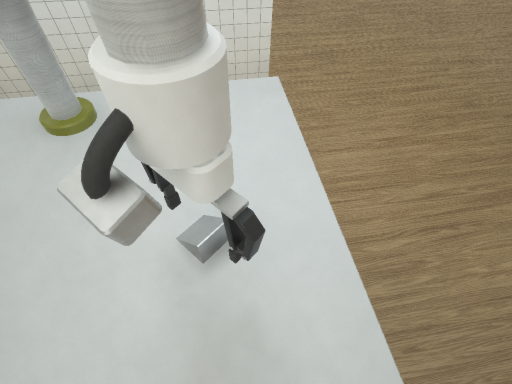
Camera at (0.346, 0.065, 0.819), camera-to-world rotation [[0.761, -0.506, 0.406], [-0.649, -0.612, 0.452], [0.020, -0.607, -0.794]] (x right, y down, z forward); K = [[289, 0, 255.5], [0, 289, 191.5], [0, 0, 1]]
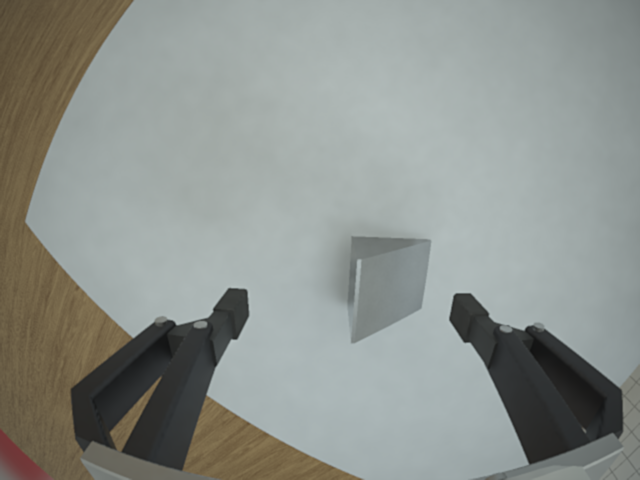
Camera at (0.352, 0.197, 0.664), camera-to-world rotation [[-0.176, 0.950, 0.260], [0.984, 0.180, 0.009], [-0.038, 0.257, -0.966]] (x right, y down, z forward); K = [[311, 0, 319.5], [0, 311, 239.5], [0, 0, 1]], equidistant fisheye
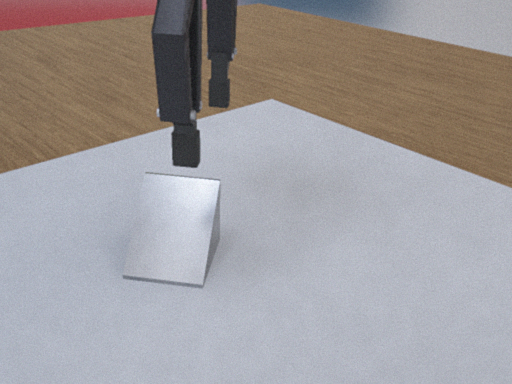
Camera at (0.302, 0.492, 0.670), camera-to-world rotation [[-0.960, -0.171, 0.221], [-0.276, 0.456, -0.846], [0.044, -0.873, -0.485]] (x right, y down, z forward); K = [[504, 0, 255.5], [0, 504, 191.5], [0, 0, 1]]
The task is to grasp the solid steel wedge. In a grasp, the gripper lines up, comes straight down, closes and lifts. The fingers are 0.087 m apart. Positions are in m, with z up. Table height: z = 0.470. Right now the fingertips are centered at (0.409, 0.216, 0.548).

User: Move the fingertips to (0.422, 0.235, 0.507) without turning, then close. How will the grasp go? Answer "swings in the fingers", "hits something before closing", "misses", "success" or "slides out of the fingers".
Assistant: swings in the fingers

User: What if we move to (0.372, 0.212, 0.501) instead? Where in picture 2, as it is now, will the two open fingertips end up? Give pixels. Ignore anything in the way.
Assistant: (271, 200) and (432, 205)

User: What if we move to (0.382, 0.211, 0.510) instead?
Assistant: (263, 221) and (430, 226)
